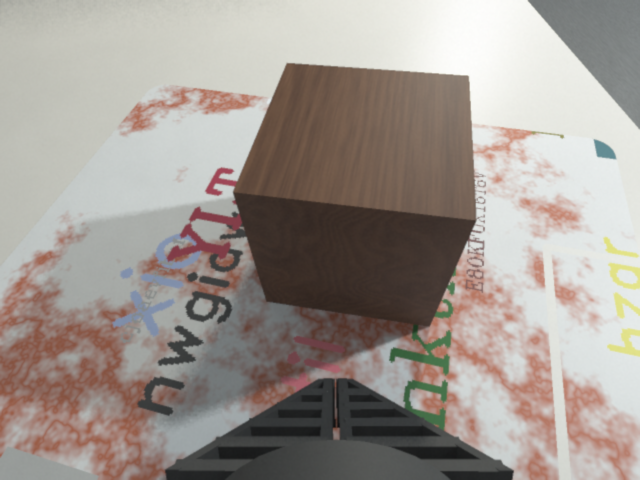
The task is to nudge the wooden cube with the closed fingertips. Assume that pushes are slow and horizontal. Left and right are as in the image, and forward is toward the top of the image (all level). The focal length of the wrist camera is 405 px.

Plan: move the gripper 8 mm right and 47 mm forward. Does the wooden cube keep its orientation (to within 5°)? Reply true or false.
true
